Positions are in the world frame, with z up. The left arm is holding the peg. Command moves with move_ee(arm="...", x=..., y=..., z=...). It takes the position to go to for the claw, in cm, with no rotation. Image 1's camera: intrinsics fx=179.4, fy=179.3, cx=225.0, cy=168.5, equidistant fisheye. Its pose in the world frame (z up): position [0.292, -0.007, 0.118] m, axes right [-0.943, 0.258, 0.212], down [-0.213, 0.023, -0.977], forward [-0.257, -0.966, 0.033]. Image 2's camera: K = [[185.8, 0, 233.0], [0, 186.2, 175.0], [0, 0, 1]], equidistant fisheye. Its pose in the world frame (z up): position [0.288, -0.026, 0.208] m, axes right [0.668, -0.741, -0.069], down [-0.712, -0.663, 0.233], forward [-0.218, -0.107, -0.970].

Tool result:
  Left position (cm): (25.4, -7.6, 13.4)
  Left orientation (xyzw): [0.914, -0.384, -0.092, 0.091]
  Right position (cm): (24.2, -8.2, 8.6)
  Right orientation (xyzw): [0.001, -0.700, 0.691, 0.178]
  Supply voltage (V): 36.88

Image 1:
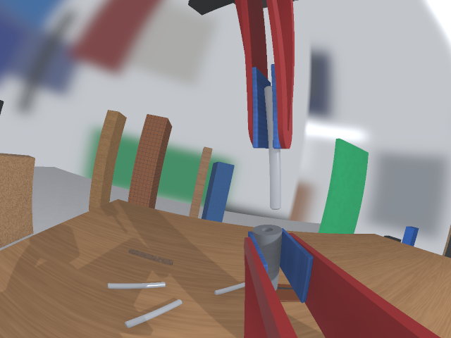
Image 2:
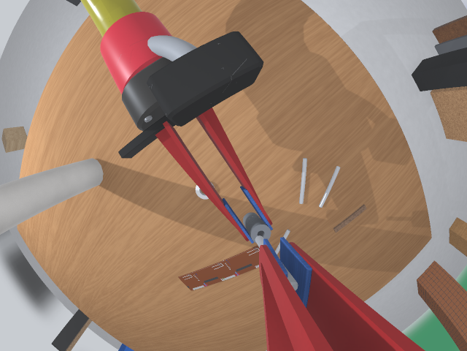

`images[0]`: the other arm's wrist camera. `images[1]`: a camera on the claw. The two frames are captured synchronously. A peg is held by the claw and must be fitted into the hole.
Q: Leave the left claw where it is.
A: move_ee(arm="left", x=25.4, y=-7.6, z=13.4)
